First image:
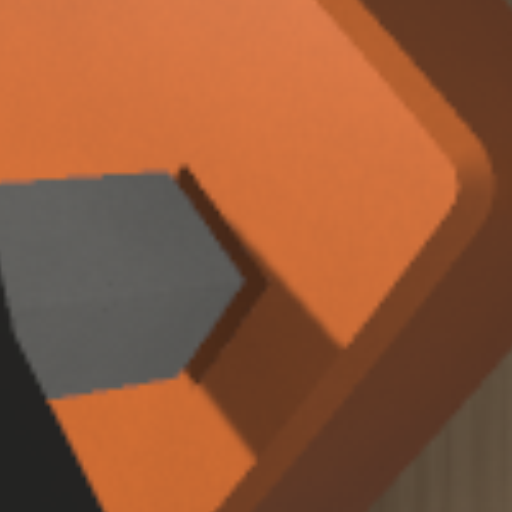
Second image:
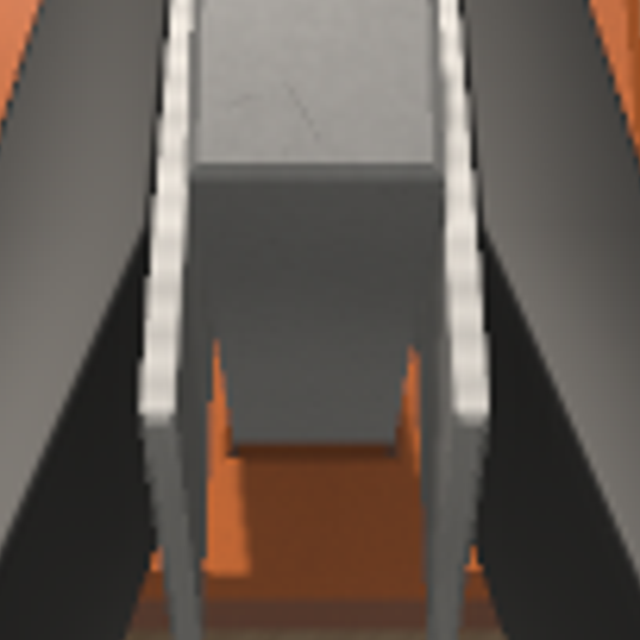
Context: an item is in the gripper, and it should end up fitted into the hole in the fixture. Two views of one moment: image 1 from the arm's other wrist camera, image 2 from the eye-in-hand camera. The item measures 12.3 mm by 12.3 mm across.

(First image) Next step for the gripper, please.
It's lined up and straight, so push it straight in.
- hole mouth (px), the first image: (189, 277)
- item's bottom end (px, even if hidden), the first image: (178, 274)
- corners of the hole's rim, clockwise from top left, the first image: (184, 165), (266, 283), (193, 387), (121, 272)
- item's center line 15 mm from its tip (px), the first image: (34, 292)
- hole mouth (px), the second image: (312, 375)
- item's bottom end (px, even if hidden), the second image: (313, 367)
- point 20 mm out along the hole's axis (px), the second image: (312, 297)
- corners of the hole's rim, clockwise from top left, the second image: (229, 294), (395, 294), (397, 457), (227, 457)
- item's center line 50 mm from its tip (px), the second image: (315, 109)
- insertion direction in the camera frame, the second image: [0.00, 0.34, 0.94]
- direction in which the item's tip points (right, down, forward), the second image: [0.00, 0.34, 0.94]
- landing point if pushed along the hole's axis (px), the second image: (313, 370)
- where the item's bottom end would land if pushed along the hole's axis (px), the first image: (188, 273)

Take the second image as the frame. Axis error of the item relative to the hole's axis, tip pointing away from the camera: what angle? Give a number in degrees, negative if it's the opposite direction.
0
